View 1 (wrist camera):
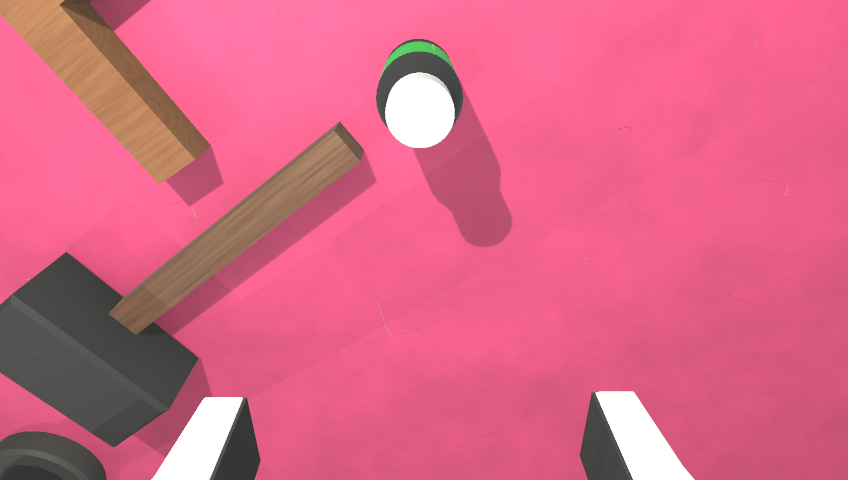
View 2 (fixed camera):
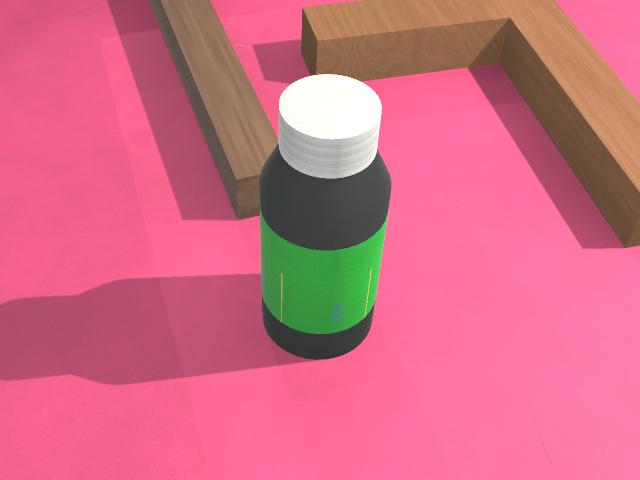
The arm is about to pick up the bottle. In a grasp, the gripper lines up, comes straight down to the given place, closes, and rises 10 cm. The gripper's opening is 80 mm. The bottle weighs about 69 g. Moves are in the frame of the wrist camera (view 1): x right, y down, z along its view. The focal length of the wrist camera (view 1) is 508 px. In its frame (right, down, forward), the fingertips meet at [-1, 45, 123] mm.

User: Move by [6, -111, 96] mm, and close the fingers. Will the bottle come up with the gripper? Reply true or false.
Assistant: true

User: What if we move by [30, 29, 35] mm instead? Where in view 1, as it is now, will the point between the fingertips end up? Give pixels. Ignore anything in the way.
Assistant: [517, 478]
